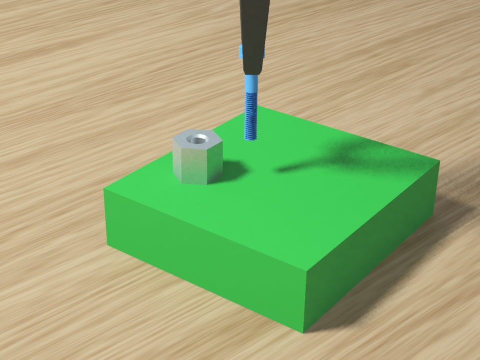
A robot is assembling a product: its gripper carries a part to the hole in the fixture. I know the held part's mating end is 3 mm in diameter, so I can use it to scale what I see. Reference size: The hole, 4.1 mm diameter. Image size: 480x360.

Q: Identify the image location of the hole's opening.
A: (197, 139)

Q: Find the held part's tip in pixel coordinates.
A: (250, 139)

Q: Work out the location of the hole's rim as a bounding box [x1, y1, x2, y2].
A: [188, 135, 206, 143]

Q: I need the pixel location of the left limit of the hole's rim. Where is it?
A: (188, 139)

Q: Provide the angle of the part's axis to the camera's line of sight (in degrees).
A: 73

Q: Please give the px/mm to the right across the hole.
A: 4.3

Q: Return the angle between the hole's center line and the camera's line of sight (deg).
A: 64

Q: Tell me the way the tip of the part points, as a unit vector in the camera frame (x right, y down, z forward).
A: [-0.01, 0.94, 0.34]

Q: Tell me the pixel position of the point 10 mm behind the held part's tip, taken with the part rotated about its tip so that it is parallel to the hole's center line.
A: (251, 99)

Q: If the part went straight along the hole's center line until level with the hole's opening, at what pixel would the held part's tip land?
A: (250, 140)

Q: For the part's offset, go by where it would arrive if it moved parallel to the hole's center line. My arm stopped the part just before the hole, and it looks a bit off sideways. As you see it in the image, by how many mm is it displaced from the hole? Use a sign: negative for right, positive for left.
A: -12.2 mm

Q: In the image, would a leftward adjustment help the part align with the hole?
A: Yes

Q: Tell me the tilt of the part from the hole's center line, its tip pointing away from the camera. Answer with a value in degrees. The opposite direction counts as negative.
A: -8

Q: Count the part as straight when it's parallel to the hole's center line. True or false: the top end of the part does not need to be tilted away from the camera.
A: True

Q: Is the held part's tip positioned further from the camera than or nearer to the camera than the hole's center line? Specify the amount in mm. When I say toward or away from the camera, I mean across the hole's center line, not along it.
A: 0.4 mm nearer
